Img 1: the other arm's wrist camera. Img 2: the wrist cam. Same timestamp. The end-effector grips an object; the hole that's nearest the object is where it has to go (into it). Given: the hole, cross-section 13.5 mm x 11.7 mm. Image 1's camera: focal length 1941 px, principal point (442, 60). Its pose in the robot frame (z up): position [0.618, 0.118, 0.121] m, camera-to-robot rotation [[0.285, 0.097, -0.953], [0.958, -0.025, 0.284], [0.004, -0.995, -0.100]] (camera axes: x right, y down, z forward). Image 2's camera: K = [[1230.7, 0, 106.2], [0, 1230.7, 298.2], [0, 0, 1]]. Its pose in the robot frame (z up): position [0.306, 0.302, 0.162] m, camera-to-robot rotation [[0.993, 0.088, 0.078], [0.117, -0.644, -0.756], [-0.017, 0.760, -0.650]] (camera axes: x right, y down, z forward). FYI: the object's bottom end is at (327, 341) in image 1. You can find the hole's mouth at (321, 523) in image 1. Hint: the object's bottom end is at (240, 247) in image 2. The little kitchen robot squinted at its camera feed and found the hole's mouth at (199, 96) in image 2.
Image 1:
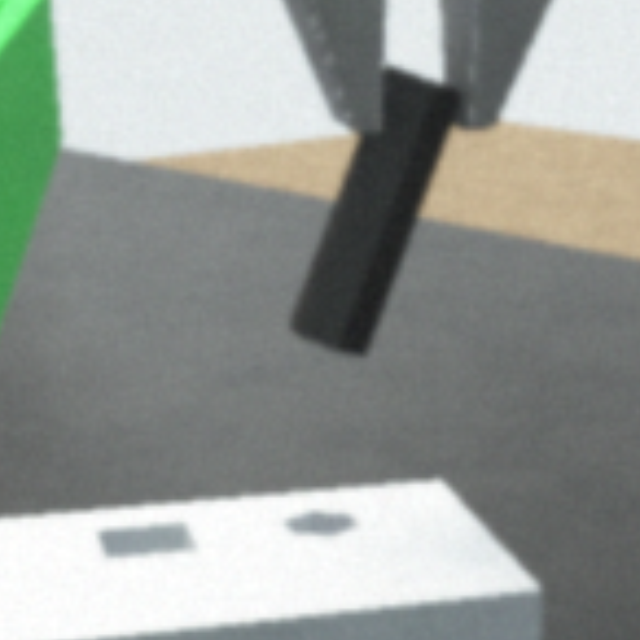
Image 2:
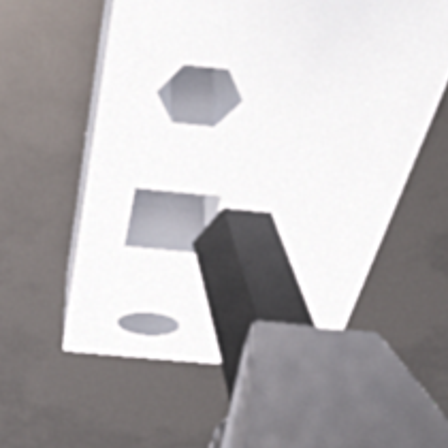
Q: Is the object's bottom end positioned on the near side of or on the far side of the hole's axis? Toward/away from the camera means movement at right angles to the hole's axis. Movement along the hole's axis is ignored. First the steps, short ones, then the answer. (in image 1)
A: Image 1: leading end at (327, 341), hole at (321, 523)
Image 2: leading end at (240, 247), hole at (199, 96)
Let g be the gap along the axis, d the offset away from image 1's camera, and s the offset to the right in image 1
s ≈ 1.0 mm
In image 1 it looks 27.0 mm out along the axis: 0.94 g + 0.33 d = 27.0
In image 2 it looks 4.4 mm across the axis (right is positive): -0.9 d + 0.43 s = 4.4
Solving: g = 30.3 mm, d = -4.4 mm
=> near side
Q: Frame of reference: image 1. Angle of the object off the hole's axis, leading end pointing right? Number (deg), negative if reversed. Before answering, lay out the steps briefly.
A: Leading end at (327, 341)
30 mm back along its center line: (395, 157)
If it were straight, that would be at (326, 146)
The difference has a component of 69.3 px right
At about 6.63 px/mm, that's 69.3 / 6.63 = 10.5 mm
Its tail end leans asin(10.5 / 30) = 20° that way, so its leading end points left
=> -20
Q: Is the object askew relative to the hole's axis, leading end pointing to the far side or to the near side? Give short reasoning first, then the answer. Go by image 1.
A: If it were straight, the object would be seen about 76° from end-on
It's seen about 80° from end-on
Its tail end leans 80 - 76 = 4° to the far side, so its leading end points to the near side
=> near side
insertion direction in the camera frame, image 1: [0.00, 0.99, 0.10]
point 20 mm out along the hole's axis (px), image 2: (204, 190)
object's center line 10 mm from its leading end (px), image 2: (251, 283)
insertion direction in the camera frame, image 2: [0.02, -0.76, 0.65]
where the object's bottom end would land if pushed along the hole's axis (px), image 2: (229, 99)
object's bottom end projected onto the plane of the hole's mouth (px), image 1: (327, 532)
